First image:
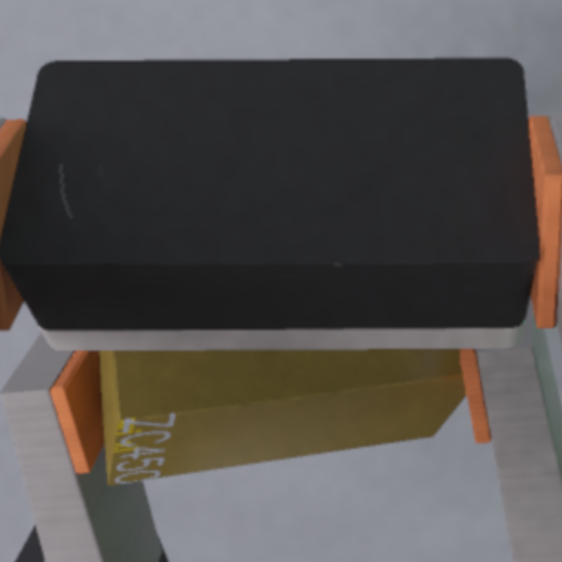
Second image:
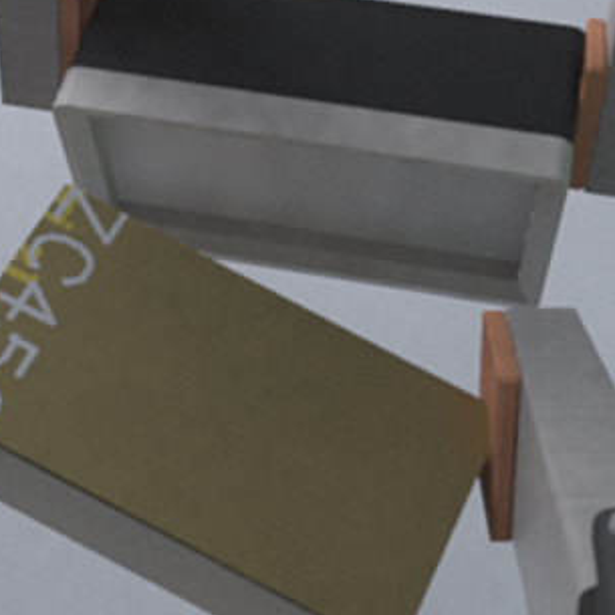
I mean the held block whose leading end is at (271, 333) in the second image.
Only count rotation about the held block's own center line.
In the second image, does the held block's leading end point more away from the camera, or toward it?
away
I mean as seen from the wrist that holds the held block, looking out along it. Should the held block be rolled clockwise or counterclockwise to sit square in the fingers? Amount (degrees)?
counterclockwise, 12°
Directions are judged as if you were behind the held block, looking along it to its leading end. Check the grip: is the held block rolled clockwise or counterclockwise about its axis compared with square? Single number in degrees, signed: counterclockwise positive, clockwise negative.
-12
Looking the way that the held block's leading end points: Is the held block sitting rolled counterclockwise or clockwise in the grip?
clockwise
